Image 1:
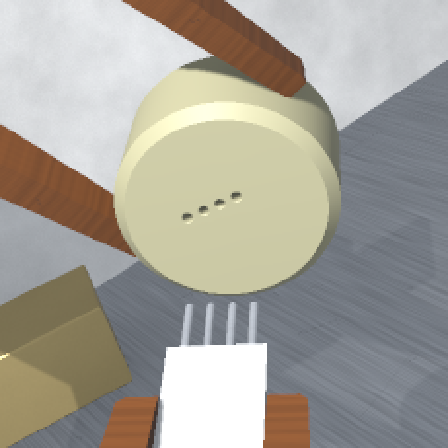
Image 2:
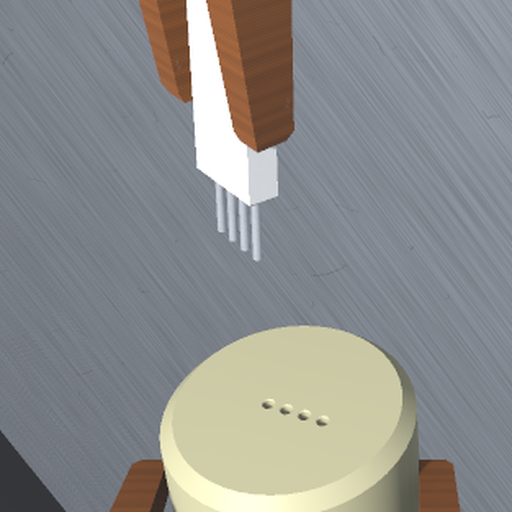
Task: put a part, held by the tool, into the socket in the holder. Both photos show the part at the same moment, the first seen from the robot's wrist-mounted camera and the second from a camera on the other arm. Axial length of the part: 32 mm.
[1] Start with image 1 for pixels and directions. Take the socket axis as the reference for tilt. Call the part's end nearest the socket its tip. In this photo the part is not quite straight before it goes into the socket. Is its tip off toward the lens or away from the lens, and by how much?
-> Toward the lens, 5°

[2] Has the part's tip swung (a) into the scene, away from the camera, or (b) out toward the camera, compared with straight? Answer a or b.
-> b

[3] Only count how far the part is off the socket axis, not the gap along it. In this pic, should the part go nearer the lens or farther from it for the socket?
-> Farther

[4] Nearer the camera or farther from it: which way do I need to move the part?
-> Farther from it.

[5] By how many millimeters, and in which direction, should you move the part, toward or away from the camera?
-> 3 mm away from the camera

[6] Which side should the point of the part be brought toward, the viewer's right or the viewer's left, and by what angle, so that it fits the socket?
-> The viewer's right, 2°

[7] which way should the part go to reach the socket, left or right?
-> left

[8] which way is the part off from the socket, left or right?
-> right

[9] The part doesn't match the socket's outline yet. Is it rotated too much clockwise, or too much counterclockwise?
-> It's rotated too much clockwise.

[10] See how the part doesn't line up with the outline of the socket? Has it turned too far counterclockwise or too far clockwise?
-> clockwise

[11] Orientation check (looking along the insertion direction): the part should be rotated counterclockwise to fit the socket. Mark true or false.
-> True
